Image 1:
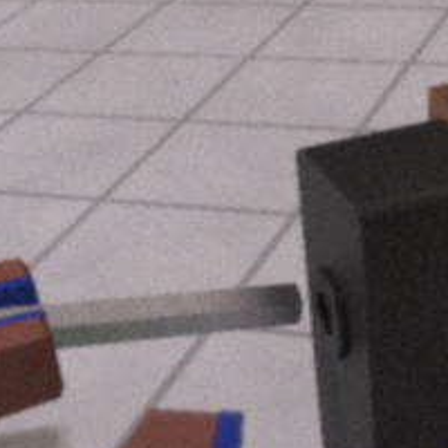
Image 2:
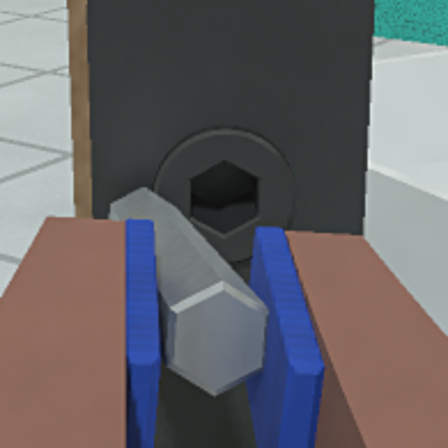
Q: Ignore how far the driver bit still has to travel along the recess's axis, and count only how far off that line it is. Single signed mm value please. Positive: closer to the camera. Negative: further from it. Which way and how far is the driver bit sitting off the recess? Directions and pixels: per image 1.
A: -8.2

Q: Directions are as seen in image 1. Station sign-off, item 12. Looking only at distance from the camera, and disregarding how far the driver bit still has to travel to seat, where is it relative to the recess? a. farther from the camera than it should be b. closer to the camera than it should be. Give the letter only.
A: a

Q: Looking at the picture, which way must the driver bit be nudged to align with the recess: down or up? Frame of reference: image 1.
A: Down

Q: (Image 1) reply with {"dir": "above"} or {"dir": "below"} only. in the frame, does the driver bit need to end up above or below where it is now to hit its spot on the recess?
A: {"dir": "below"}

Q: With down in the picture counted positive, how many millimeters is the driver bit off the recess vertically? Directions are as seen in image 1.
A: -2.8 mm

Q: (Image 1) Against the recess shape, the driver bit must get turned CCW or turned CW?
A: CCW

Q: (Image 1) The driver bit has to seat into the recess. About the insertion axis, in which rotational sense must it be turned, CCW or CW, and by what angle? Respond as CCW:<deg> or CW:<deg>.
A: CCW:5

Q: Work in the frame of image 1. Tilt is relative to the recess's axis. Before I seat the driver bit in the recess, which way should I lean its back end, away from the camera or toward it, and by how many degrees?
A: Away from the camera, by 10 degrees.

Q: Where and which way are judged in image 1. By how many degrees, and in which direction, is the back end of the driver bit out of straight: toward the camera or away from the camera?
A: 10°, toward the camera

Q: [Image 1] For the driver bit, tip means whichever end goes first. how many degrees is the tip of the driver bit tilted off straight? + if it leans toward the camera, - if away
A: -10°

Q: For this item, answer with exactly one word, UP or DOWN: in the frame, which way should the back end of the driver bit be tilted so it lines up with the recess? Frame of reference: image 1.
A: DOWN
